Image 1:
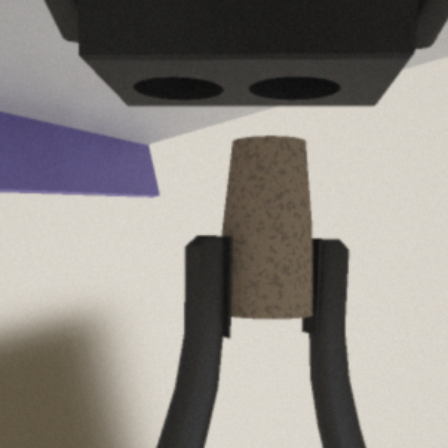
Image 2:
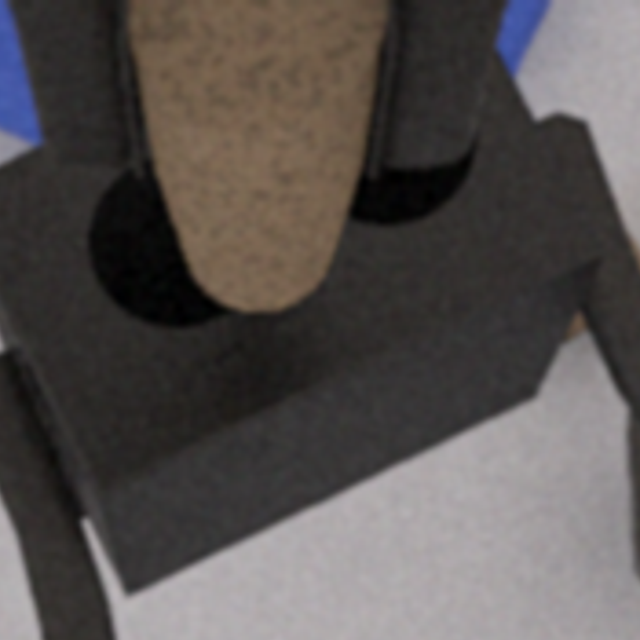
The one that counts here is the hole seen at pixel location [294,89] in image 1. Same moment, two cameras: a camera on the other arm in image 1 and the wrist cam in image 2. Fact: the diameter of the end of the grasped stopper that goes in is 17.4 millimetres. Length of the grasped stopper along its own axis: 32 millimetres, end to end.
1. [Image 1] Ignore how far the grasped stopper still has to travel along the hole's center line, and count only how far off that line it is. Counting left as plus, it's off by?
5 mm
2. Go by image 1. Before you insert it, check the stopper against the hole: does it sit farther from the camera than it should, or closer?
Closer
